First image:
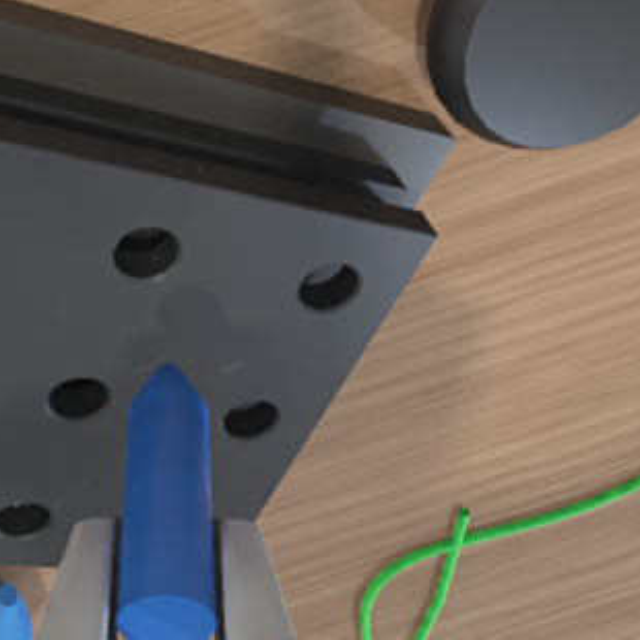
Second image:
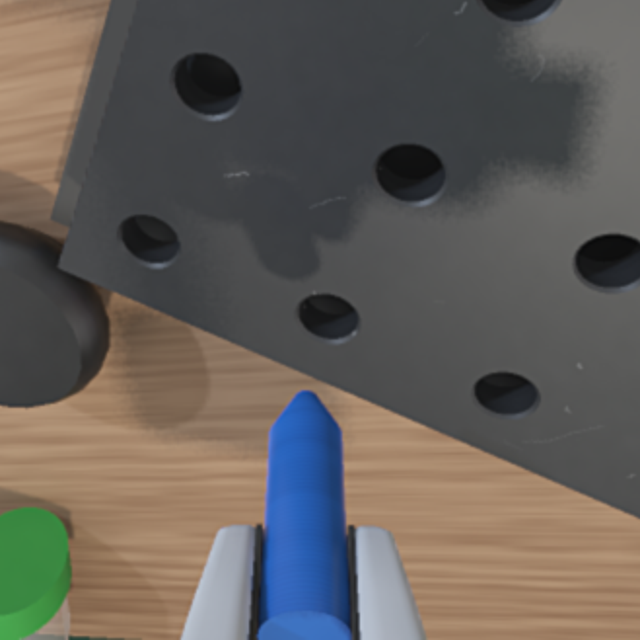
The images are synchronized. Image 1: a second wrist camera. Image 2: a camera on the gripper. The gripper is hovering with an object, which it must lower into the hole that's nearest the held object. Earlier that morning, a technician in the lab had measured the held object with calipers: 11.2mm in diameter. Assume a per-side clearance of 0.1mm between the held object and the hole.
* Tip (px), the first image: (168, 372)
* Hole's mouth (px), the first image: (146, 255)
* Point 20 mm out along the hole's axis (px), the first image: (164, 350)
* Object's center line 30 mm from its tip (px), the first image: (166, 591)
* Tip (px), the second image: (306, 398)
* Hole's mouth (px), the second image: (327, 319)
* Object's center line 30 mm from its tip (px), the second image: (304, 605)
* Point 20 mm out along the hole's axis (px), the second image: (309, 410)
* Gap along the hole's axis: 2.1 cm
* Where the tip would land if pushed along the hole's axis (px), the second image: (325, 304)
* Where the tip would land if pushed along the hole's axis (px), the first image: (148, 271)

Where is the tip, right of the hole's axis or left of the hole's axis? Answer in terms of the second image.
Left

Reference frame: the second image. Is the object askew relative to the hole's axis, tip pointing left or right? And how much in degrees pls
Left, 10°

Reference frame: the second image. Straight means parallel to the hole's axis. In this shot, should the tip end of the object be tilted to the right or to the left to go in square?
It should be tilted to the right.

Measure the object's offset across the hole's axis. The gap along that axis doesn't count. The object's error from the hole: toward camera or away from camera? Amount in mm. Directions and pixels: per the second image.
Toward camera, 4 mm.

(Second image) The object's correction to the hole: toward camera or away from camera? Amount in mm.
Away from camera, 4 mm.
